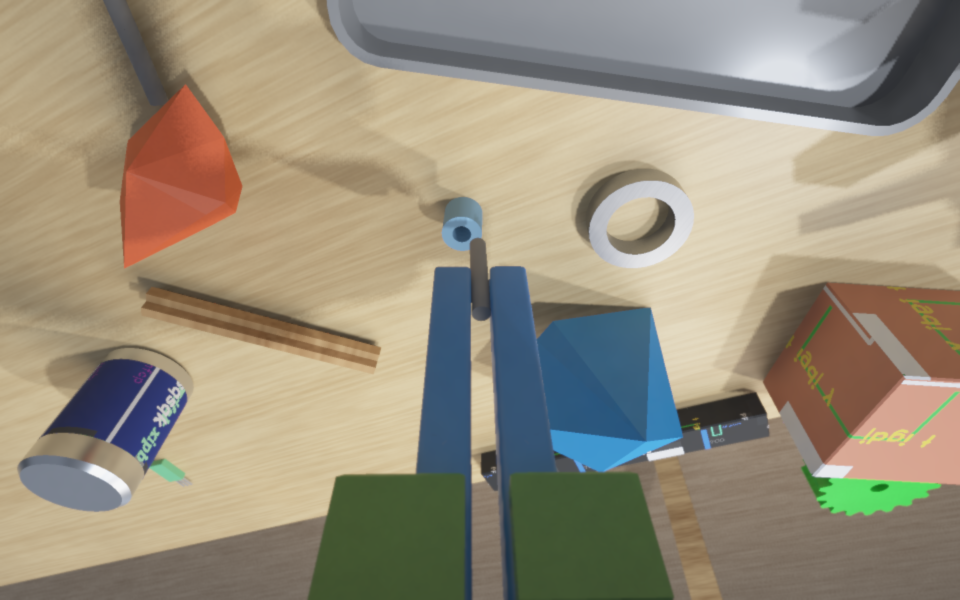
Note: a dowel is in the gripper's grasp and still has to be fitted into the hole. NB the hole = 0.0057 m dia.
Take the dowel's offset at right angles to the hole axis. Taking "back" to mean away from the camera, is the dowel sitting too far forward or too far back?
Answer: too far forward
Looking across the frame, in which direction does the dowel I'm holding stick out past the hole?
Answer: To the right.
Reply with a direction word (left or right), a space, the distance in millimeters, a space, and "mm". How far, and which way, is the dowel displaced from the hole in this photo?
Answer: right 4.8 mm
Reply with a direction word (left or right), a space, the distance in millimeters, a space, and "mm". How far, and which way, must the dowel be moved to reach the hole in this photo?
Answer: left 4.8 mm
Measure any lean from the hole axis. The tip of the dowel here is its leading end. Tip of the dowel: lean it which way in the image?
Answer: Right
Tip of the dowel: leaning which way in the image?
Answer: Left
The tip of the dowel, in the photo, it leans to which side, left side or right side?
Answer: left
